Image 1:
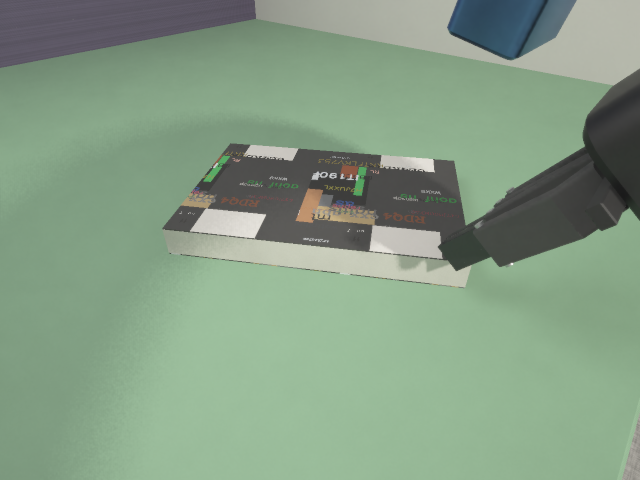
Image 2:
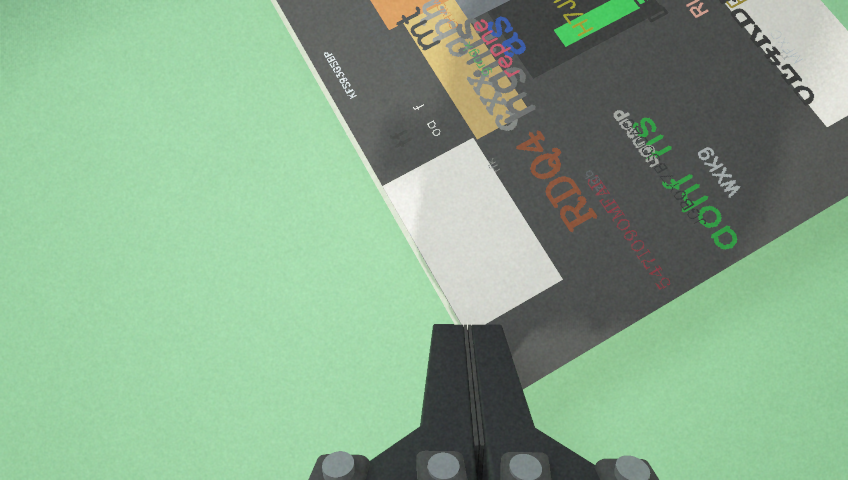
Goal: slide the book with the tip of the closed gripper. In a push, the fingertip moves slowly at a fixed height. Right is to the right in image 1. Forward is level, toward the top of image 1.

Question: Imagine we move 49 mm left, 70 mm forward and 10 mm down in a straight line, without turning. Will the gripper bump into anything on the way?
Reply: Yes.
